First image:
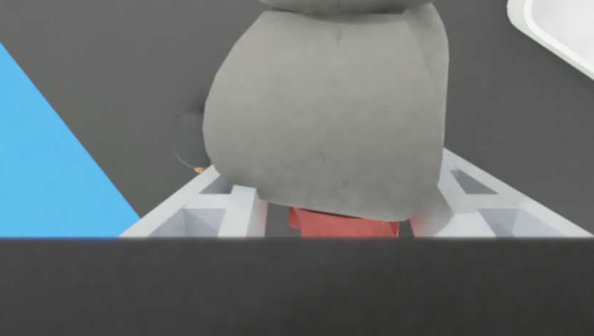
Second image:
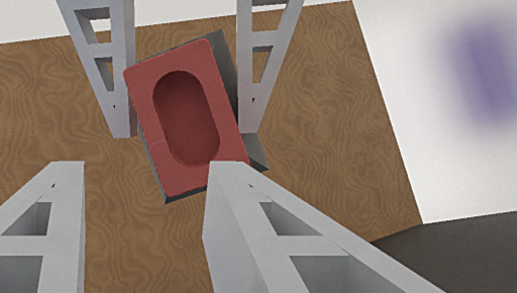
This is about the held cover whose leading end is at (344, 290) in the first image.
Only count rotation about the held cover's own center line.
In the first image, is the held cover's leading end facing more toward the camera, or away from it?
Away
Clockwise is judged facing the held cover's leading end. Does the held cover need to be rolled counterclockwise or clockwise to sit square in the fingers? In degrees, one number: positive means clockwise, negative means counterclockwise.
17.6
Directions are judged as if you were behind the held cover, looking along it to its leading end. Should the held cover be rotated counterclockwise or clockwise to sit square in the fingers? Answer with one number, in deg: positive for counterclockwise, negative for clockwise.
17.6
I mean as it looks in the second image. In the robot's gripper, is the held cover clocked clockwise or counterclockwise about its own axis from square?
Counterclockwise
